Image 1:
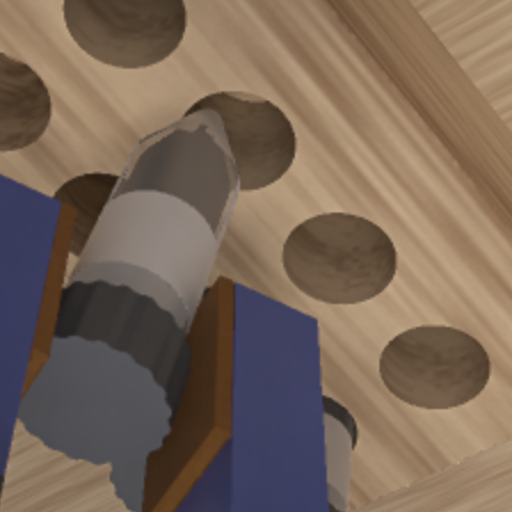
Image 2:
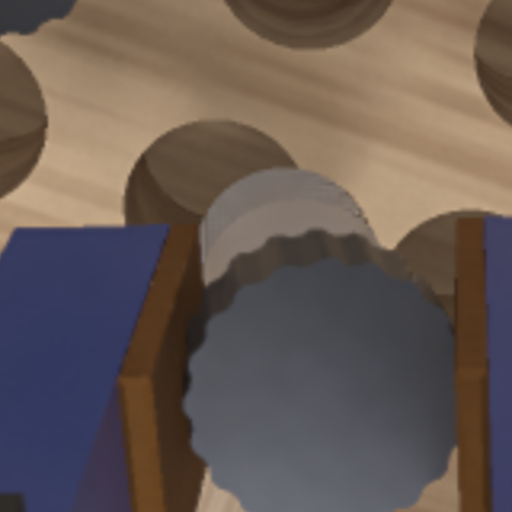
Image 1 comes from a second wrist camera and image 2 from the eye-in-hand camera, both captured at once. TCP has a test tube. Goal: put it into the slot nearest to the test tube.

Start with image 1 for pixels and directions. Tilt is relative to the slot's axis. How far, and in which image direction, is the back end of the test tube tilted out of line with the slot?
6.0° to the left

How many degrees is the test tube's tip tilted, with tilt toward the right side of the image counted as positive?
6.0°

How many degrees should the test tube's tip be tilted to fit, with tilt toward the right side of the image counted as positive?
-6.0°

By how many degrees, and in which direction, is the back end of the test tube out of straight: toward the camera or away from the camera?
2.9°, away from the camera

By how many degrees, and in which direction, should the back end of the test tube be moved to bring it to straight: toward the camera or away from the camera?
2.9°, toward the camera

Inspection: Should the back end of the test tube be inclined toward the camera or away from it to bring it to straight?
The back end should be inclined 2.9° toward the camera.

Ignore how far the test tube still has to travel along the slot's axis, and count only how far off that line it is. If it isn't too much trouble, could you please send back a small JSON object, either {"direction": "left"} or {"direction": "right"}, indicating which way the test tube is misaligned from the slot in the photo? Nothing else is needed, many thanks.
{"direction": "left"}

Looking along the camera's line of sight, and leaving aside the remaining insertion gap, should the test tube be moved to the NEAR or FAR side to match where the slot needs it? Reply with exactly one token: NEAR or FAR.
FAR

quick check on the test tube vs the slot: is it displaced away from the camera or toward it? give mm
toward the camera, 2.7 mm

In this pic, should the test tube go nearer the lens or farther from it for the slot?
Farther
